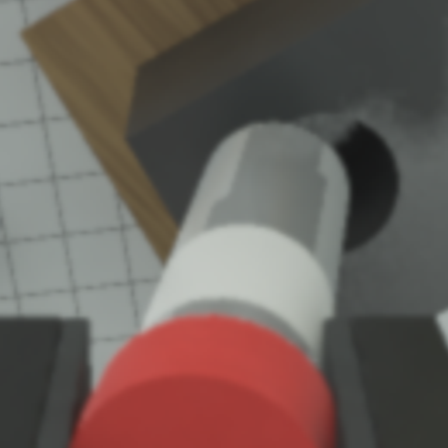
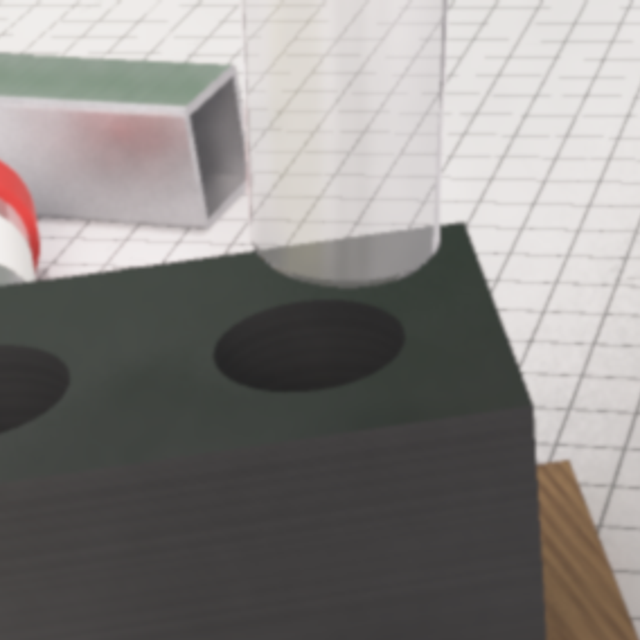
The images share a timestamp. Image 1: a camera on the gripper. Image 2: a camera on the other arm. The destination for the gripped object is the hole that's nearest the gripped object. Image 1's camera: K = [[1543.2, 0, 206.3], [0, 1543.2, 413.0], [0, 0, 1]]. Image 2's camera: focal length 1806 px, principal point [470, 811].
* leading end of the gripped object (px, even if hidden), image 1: [275, 191]
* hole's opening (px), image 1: [325, 186]
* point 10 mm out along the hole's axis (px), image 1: [331, 212]
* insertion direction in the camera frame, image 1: [0.00, -0.44, 0.90]
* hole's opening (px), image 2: [309, 344]
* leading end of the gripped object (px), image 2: [344, 245]
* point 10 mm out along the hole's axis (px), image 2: [294, 244]
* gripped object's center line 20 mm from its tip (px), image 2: [344, 14]
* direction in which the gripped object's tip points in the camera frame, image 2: [-0.05, 0.72, 0.69]
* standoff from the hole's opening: 12.1 mm
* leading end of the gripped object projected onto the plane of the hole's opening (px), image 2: [359, 368]
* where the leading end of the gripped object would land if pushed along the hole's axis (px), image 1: [271, 160]
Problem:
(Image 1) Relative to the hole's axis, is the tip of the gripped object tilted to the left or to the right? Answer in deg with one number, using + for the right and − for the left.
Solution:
+7
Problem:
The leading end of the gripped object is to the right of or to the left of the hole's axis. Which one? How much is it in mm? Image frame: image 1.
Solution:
left, 5.9 mm
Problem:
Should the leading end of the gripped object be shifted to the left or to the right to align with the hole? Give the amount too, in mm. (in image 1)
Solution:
right, 5.9 mm
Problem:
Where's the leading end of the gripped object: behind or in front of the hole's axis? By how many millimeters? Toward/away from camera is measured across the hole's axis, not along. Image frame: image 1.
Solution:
in front, 4.6 mm
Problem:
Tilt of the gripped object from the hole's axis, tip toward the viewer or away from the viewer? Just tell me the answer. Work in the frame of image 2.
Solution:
away
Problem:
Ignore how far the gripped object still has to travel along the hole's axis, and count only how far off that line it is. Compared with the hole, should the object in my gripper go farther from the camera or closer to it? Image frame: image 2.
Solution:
It should go farther from the camera.
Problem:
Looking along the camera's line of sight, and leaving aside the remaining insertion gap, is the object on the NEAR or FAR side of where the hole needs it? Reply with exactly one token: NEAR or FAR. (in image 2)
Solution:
NEAR
